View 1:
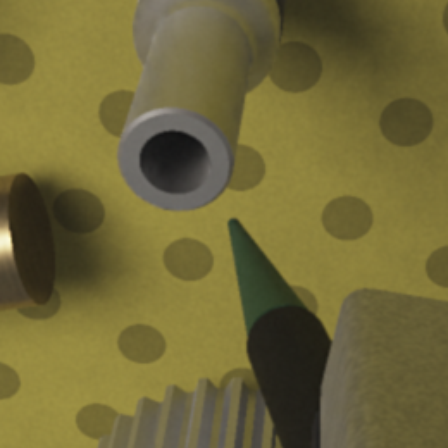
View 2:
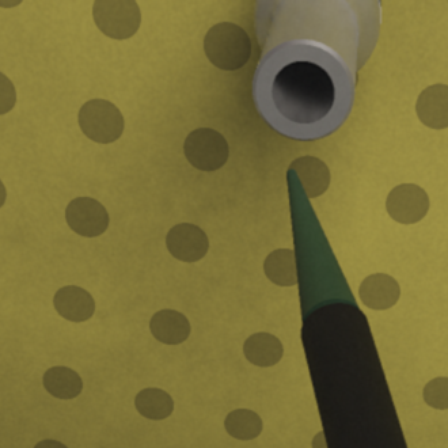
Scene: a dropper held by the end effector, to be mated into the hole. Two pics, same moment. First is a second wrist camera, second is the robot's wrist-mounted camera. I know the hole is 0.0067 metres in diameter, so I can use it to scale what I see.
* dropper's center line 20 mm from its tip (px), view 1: (273, 313)
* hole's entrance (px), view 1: (175, 162)
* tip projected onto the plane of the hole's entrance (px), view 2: (295, 149)
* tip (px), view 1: (233, 223)
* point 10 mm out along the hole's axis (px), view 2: (297, 123)

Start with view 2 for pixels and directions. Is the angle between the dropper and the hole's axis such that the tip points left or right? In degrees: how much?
14° left

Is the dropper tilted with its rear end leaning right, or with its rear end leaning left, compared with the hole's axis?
right

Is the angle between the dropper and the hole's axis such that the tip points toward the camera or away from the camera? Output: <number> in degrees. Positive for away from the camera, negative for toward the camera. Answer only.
-9

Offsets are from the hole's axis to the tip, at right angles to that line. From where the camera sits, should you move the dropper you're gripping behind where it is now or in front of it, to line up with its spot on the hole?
In front

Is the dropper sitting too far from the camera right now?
Yes
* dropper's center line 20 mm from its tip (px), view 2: (324, 292)
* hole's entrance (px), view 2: (303, 92)
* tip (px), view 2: (291, 173)
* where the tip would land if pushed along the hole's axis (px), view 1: (239, 185)
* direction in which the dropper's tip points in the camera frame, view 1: [-0.23, -0.40, 0.89]
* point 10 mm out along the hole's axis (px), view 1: (161, 216)
